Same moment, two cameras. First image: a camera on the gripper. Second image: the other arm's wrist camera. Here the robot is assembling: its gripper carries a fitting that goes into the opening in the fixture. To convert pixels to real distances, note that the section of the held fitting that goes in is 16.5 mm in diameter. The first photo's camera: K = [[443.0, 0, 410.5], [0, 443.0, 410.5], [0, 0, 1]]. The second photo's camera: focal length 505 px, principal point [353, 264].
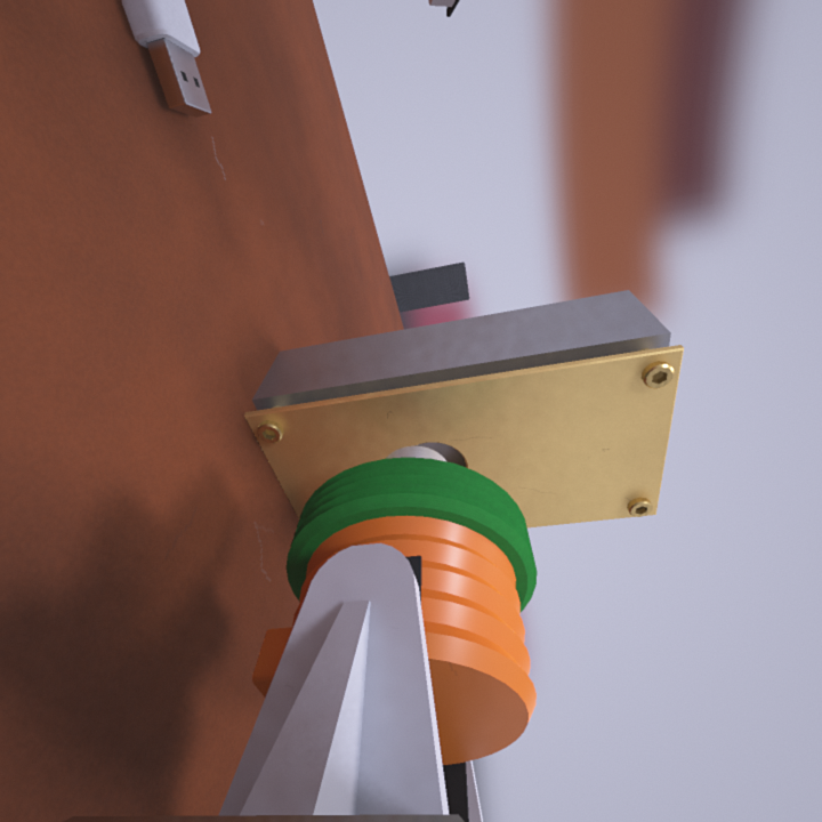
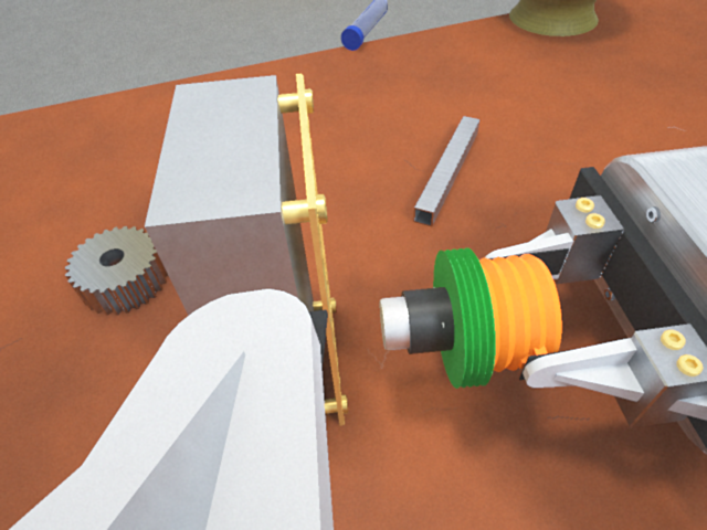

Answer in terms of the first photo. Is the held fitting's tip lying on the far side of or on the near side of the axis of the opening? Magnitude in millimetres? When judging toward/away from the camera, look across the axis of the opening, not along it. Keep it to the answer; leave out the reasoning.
13.9 mm to the near side

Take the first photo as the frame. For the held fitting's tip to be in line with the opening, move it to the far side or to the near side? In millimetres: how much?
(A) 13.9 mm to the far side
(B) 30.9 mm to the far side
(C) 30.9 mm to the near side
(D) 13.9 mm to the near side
A

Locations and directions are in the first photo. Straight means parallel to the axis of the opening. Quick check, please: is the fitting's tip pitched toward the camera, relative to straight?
No

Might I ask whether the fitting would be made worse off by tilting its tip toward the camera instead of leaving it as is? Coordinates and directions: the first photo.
No

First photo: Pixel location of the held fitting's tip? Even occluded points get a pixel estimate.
[415, 472]

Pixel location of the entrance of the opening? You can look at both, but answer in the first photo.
[432, 469]

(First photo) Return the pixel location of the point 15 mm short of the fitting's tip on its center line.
[413, 522]

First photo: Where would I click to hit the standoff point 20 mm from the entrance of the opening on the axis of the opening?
[432, 526]

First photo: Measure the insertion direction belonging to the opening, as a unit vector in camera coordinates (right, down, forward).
[0.04, -0.59, 0.81]

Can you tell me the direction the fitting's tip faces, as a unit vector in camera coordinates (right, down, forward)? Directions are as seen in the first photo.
[0.04, -0.56, 0.83]

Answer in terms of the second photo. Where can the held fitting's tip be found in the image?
[382, 324]

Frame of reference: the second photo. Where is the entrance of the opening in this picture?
[328, 292]

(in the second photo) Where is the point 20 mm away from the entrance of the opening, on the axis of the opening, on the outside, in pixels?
[388, 285]

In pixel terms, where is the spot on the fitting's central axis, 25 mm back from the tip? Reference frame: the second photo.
[460, 317]

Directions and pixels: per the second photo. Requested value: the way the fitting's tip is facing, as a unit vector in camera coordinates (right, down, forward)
[-1.00, 0.09, -0.02]

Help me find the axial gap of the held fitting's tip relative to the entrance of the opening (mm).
15.8

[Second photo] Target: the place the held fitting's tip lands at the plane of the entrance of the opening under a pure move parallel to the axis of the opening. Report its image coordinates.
[333, 330]

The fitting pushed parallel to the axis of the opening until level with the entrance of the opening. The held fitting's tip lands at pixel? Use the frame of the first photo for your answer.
[417, 429]
